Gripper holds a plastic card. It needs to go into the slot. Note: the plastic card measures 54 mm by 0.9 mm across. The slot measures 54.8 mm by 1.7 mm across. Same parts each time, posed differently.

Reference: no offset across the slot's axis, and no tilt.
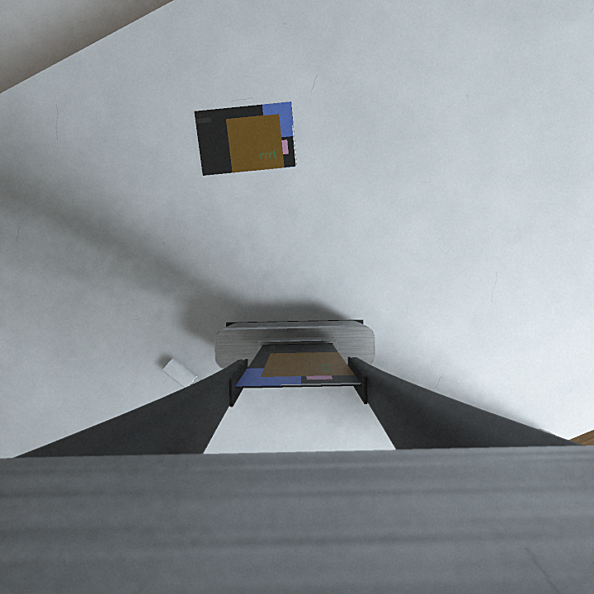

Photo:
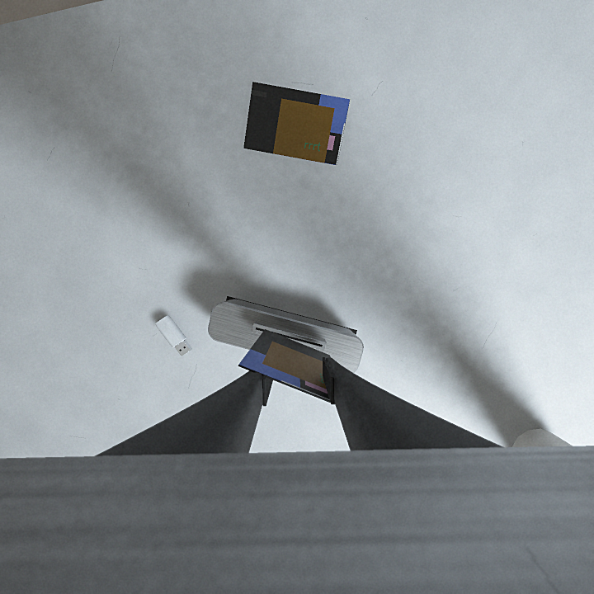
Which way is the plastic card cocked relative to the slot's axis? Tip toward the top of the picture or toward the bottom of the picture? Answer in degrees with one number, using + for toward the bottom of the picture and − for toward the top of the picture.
0
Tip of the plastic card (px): (297, 342)
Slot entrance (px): (289, 337)
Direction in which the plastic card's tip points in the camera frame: [0.00, -0.05, 1.00]

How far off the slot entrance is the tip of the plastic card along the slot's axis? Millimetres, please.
Unclear when looking along the axis: roughly 0 to 15 mm. A look from the side would settle it.

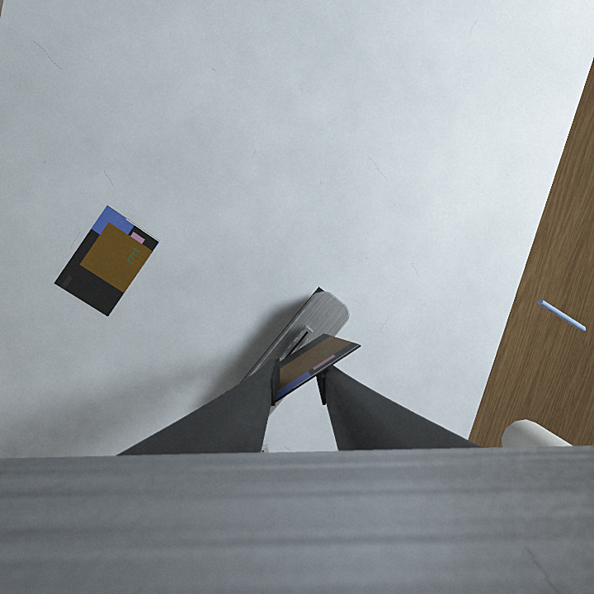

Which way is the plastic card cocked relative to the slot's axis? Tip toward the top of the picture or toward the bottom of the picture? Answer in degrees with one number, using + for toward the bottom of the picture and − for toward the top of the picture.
6
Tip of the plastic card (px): (294, 352)
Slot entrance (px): (285, 358)
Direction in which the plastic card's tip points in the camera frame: [-0.08, 0.09, 0.99]

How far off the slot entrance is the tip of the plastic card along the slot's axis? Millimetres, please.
Unclear when looking along the axis: roughly 0 to 15 mm. A look from the side would settle it.

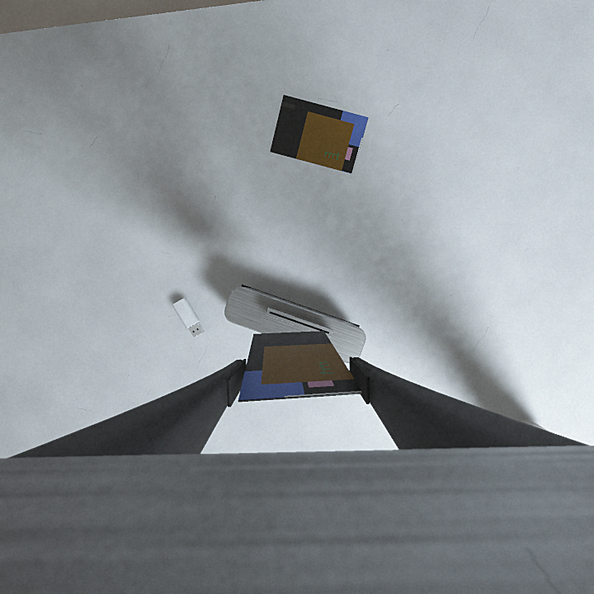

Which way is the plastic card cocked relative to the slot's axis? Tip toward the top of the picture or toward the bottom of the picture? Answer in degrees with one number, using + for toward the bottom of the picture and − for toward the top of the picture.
-10
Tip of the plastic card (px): (289, 332)
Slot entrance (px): (299, 322)
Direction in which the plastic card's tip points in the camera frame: [-0.09, -0.18, 0.98]

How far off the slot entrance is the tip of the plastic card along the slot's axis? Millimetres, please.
Unclear when looking along the axis: roughly 13 to 35 mm. A look from the side would settle it.

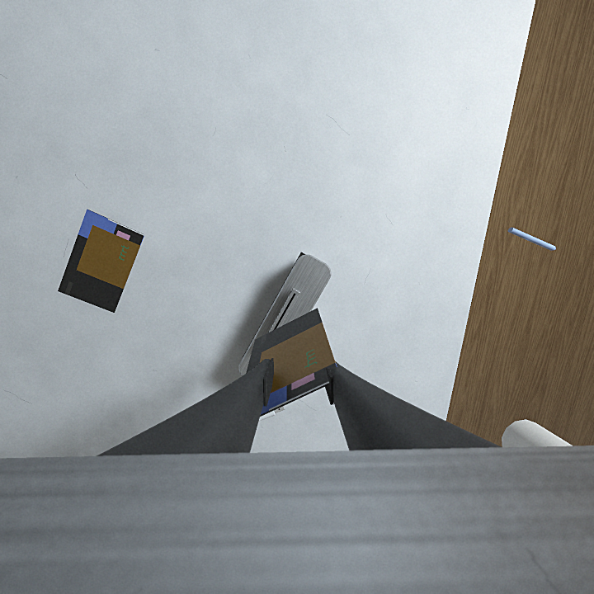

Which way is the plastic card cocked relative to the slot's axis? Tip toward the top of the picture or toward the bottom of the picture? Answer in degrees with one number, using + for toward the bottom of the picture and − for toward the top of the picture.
-11
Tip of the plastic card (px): (286, 324)
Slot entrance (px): (279, 320)
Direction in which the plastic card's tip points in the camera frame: [-0.03, -0.30, 0.95]

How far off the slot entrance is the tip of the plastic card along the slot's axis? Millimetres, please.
Unclear when looking along the axis: roughly 18 to 41 mm. A look from the side would settle it.

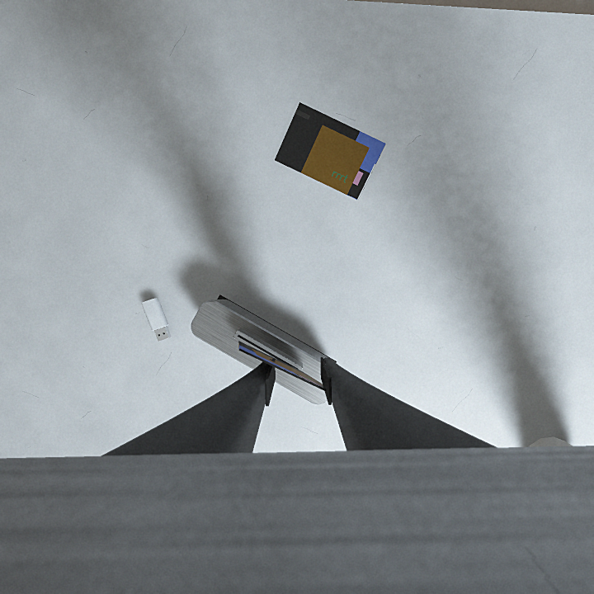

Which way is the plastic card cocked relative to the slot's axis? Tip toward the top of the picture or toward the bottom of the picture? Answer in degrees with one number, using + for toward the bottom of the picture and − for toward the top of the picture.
8
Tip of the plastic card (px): (270, 356)
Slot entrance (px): (268, 352)
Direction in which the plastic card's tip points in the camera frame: [-0.23, 0.13, 0.96]

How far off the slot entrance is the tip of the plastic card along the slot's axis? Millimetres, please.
Unclear when looking along the axis: roughly 0 to 16 mm. A look from the side would settle it.

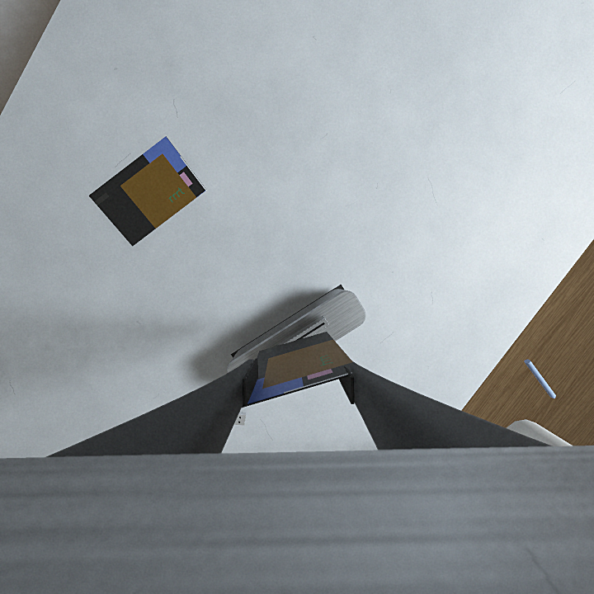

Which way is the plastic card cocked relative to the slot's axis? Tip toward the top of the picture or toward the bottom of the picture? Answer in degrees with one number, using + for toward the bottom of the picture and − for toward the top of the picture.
1
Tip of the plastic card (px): (293, 341)
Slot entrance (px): (296, 340)
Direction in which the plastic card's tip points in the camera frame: [-0.05, -0.06, 1.00]

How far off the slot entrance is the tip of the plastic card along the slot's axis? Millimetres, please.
Unclear when looking along the axis: roughly 0 to 22 mm. A look from the side would settle it.

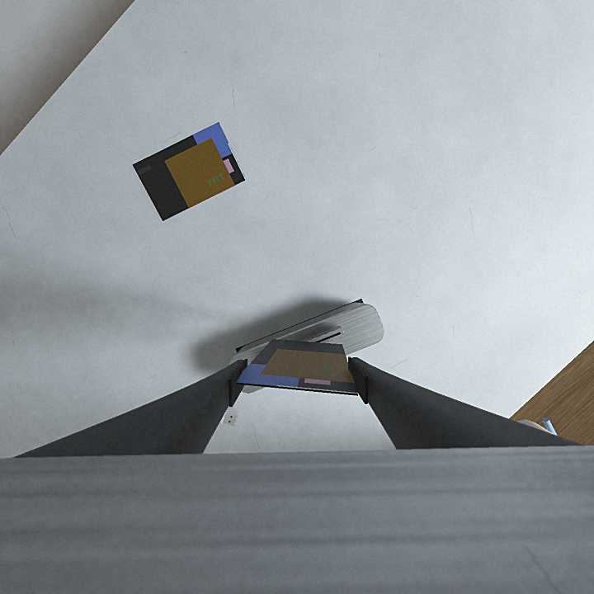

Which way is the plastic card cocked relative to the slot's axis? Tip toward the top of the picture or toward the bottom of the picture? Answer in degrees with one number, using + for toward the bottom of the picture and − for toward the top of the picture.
-2
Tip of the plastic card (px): (306, 342)
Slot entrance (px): (307, 345)
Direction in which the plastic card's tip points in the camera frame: [0.10, -0.05, 0.99]

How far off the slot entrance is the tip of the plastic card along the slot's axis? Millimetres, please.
Unclear when looking along the axis: roughly 0 to 12 mm. A look from the side would settle it.
